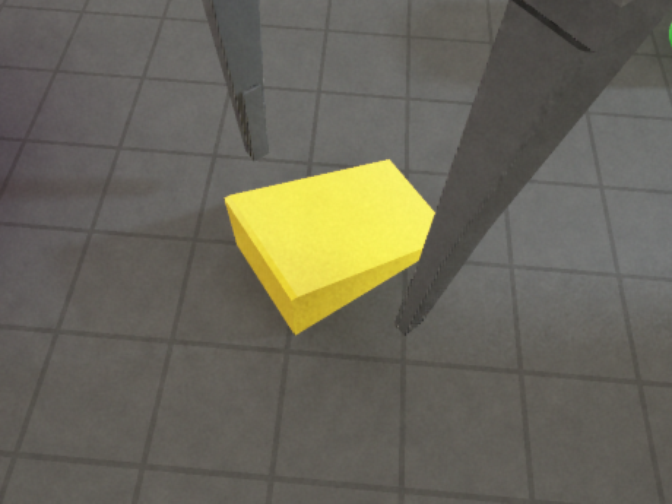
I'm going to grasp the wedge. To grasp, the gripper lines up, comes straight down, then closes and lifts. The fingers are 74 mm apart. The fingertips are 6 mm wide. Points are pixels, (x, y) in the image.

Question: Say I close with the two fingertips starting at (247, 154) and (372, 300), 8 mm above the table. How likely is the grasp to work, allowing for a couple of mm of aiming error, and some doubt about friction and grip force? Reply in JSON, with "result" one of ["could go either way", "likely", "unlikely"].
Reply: {"result": "likely"}
